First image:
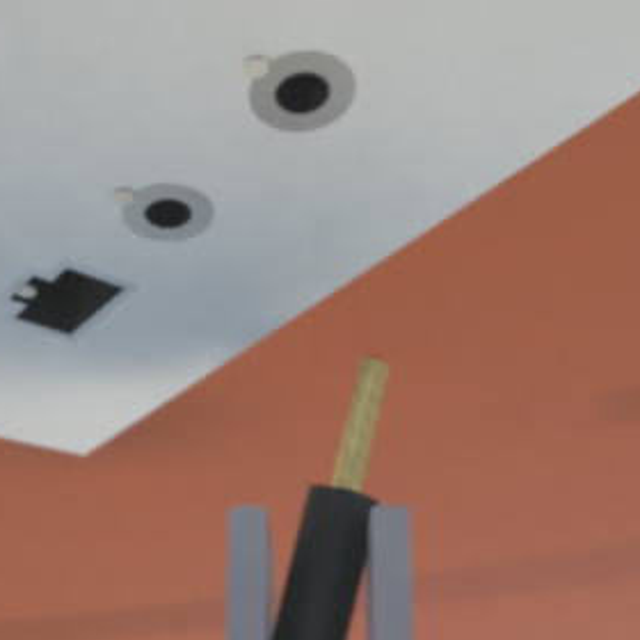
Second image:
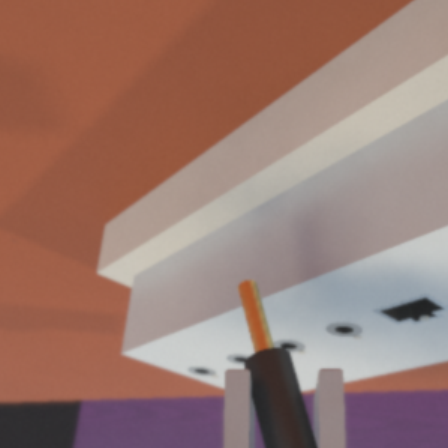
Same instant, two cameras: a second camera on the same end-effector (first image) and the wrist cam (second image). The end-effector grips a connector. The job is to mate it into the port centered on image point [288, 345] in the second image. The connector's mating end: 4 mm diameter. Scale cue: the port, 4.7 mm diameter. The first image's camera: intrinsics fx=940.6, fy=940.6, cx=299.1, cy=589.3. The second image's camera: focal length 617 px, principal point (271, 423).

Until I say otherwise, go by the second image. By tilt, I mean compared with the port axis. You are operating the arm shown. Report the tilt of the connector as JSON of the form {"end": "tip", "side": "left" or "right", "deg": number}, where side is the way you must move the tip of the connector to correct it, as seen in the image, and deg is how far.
{"end": "tip", "side": "right", "deg": 19}
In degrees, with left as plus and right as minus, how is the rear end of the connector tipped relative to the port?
-19°
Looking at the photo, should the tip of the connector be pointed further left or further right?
It should be pointed further right.
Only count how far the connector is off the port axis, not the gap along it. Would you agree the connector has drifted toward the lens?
Yes
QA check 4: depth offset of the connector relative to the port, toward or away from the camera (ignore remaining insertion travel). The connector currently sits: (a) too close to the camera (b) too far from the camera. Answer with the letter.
a
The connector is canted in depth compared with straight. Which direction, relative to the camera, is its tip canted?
Away from the camera
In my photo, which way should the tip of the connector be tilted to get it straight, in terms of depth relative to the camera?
Toward the camera
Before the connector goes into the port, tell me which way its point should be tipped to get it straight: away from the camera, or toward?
Toward
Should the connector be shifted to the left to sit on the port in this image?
No
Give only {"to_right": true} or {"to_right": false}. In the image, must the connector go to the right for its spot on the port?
{"to_right": true}
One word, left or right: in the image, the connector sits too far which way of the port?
left
